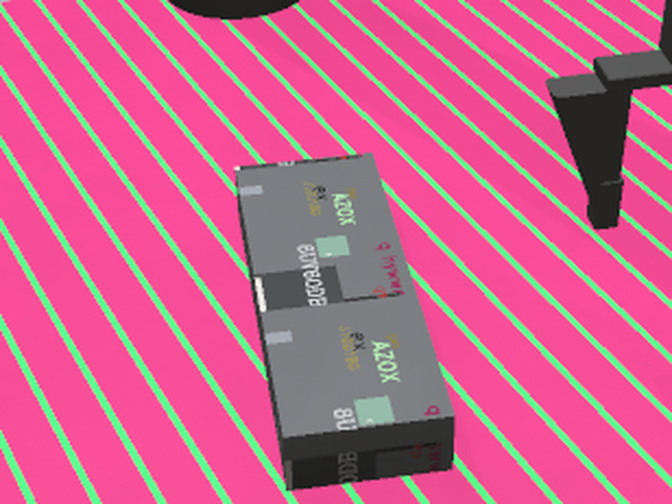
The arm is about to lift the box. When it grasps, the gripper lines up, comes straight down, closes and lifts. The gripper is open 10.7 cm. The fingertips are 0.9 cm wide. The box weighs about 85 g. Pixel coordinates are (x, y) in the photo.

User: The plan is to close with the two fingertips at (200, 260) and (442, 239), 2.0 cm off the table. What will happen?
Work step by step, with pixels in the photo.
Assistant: Way in: clear.
The fingers overlap it by 0.9 cm from their tips.
Width at the pads: 6.5 cm
Once gripped, the pads press on it head-on.
Weight: about 85 g
Center of mass: (333, 304), 3.2 cm horizontally from the middle of where it's gripped
The pads can hold that.
Answer: It's held firmly, and lifts cleanly.
